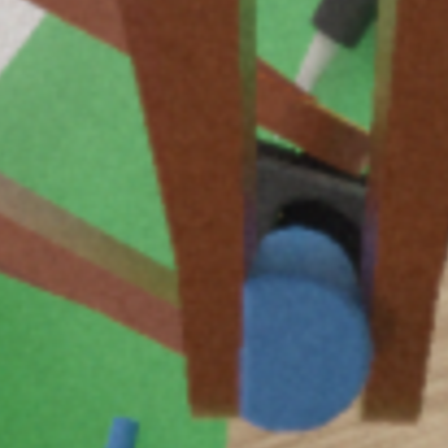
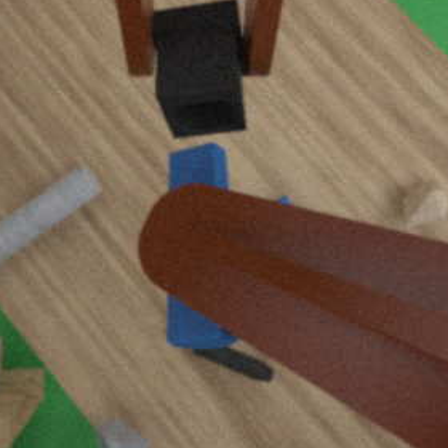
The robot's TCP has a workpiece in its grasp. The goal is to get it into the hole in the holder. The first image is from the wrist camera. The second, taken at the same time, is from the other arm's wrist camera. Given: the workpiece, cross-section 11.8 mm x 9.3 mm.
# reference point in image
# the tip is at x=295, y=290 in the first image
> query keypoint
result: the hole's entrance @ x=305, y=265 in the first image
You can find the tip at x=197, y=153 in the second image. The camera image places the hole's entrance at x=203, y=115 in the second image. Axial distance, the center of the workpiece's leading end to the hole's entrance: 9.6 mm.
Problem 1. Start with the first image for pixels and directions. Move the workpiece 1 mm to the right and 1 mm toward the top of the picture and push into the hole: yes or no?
No. Roll the workpiece 15° clockwise, as seen from its back end. Then make that move, and guide it straight in.

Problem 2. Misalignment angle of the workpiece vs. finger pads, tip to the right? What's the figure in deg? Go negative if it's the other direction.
0
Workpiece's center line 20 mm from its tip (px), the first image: x=292, y=321
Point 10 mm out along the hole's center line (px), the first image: x=304, y=277
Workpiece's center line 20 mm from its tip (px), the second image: x=200, y=249
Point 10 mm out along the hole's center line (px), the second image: x=205, y=155
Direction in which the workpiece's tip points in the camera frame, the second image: [-0.03, -0.82, 0.57]
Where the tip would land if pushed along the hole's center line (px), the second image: x=196, y=114
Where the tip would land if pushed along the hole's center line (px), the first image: x=296, y=278

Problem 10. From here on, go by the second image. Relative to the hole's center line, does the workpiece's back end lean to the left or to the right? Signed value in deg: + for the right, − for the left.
0

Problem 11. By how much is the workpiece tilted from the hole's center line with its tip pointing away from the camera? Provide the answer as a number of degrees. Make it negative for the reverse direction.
0
